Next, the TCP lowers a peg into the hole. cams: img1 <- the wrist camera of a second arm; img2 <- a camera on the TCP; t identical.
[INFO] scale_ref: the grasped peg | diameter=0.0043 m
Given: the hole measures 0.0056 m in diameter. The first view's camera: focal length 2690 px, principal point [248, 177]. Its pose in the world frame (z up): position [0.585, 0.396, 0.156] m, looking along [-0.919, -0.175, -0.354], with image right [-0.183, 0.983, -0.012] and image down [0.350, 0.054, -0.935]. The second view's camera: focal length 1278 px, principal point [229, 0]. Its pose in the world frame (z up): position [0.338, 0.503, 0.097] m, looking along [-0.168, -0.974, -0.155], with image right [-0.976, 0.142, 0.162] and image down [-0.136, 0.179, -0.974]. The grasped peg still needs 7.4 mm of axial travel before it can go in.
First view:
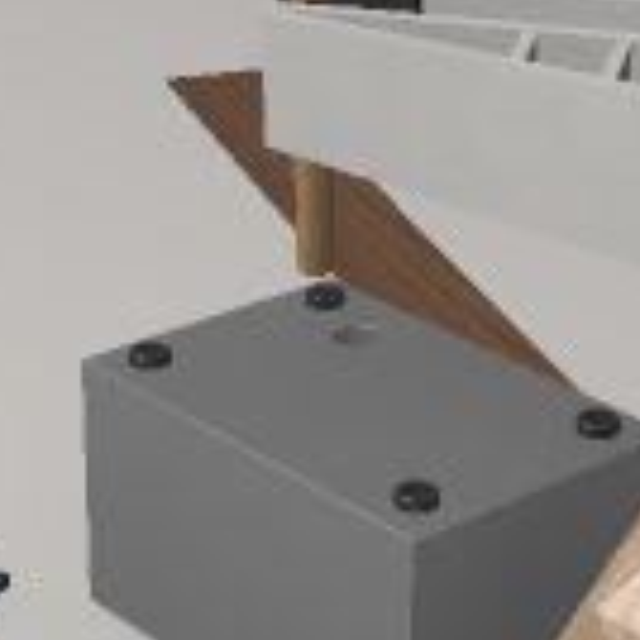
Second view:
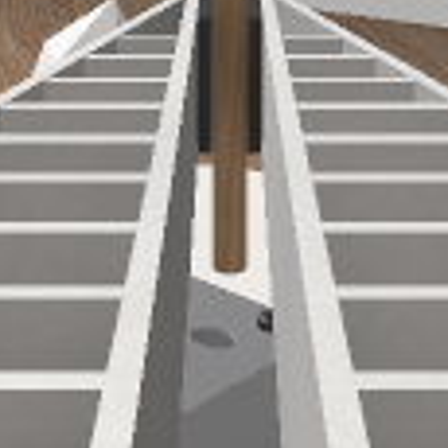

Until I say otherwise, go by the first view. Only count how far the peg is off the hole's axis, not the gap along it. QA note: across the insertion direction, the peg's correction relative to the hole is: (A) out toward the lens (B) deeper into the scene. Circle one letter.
A
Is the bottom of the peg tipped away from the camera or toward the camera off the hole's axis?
Away
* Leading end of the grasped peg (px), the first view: [315, 266]
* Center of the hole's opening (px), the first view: [356, 335]
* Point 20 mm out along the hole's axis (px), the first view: [357, 170]
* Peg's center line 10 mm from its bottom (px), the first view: [314, 191]
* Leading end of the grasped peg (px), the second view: [229, 267]
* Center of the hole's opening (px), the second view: [213, 337]
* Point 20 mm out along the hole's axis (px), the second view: [239, 185]
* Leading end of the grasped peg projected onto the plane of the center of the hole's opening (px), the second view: [220, 321]
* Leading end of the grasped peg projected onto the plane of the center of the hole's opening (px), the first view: [315, 326]
